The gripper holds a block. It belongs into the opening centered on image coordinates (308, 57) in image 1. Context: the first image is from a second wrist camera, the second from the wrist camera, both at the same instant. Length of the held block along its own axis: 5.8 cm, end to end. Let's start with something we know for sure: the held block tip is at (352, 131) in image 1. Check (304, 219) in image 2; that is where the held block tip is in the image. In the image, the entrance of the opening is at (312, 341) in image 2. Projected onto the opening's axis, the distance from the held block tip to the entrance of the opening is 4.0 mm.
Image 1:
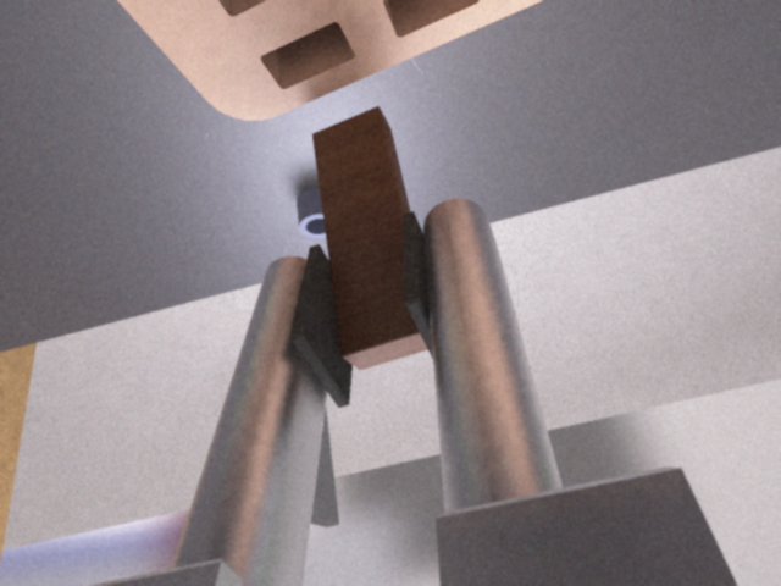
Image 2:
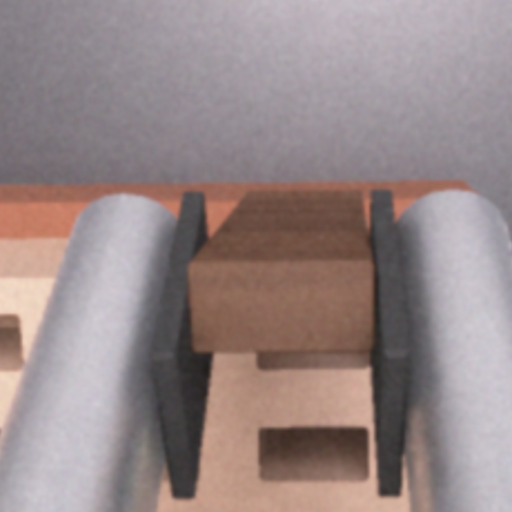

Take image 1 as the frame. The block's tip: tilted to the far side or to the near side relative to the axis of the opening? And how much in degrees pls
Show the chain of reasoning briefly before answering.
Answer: Tip at (352, 131)
50 mm back along its center line: (386, 315)
If it were straight, that would be at (386, 315)
The difference has a component of 0.0 px to the near side
At about 2.3 px/mm, that's 0.0 / 2.3 = 0.0 mm
Its rear end leans asin(0.0 / 50) = 0° that way
Answer: 0°
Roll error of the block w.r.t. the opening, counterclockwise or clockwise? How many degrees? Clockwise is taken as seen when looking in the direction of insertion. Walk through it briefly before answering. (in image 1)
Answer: Across its tip, its midline runs from (319, 145) to (385, 117)
Matched to the opening, that would run from (319, 145) to (385, 117)
So it's rolled about 0°
Answer: 0°
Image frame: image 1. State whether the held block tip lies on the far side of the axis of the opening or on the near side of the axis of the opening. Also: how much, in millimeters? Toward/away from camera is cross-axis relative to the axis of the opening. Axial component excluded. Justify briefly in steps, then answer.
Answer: Image 1: tip at (352, 131), opening at (308, 57)
Image 2: tip at (304, 219), opening at (312, 341)
Let g be the gap along the axis, d the offset away from image 1's camera, and s the offset to the right in image 1
s ≈ 7.0 mm
In image 1 it looks 17.2 mm out along the axis: 0.6 g + 0.8 d - 0.04 s = 17.2
In image 2 it looks -18.1 mm out along the axis: 0.27 g - 0.95 d - 0.18 s = -18.1
Solving: g = 4.0 mm, d = 18.9 mm
Answer: 18.9 mm to the far side
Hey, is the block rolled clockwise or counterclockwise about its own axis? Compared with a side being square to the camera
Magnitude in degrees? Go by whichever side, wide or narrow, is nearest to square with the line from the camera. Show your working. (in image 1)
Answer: Across its tip, its midline runs from (319, 145) to (385, 117)
Square to the camera, that would run from (316, 138) to (388, 125)
So it's rolled about 16° counterclockwise
Answer: 16° counterclockwise
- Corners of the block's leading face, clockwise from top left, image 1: (310, 133), (378, 104), (392, 130), (327, 156)
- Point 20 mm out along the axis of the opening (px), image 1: (317, 124)
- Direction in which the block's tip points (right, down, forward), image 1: [-0.17, -0.86, 0.48]
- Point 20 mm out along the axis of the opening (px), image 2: (307, 378)
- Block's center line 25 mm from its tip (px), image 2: (297, 248)
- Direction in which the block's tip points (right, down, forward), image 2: [0.03, -0.24, 0.97]
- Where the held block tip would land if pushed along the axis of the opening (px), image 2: (305, 215)
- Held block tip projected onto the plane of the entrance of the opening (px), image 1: (349, 120)
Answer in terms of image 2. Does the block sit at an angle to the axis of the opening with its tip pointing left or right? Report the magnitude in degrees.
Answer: 0°
